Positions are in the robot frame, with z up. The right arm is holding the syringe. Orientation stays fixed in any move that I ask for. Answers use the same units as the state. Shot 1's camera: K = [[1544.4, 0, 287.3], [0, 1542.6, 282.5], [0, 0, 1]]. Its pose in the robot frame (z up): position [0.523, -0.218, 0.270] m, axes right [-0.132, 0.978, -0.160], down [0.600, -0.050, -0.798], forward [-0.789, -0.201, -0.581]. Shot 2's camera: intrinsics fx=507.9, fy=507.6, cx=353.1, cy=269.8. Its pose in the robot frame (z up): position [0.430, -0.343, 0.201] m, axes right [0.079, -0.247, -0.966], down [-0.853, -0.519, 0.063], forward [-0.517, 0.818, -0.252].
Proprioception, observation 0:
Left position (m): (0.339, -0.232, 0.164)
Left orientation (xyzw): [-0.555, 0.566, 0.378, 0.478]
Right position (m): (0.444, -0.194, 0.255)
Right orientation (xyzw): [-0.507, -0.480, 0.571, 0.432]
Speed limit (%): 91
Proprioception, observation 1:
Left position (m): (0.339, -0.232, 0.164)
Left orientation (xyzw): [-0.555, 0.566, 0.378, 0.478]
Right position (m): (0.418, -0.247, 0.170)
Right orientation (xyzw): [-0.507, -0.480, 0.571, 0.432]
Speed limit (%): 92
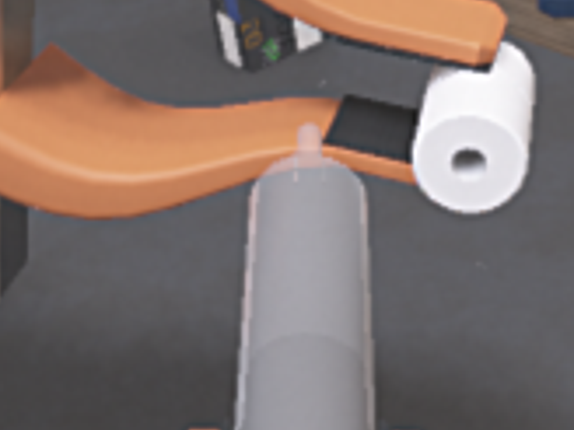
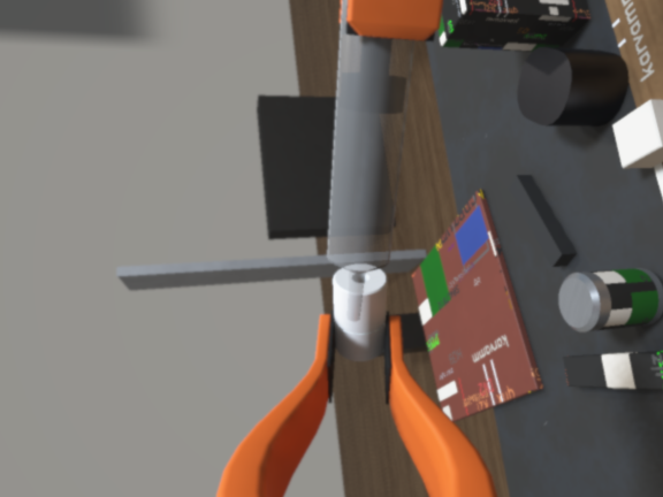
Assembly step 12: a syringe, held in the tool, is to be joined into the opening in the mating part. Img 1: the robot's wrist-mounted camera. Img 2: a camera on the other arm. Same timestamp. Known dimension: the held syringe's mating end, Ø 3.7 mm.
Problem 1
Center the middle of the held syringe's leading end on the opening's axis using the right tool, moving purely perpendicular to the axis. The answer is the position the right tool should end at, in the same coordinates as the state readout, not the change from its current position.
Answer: (0.419, -0.228, 0.163)
